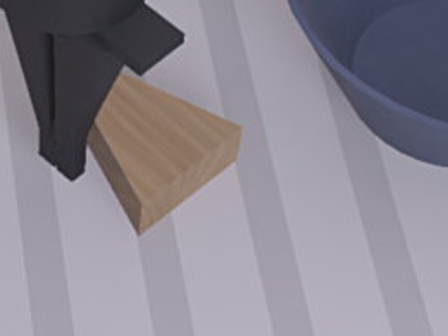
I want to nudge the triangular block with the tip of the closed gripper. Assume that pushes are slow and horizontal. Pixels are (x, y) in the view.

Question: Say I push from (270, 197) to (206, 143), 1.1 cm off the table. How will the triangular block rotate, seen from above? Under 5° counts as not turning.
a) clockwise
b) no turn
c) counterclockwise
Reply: c
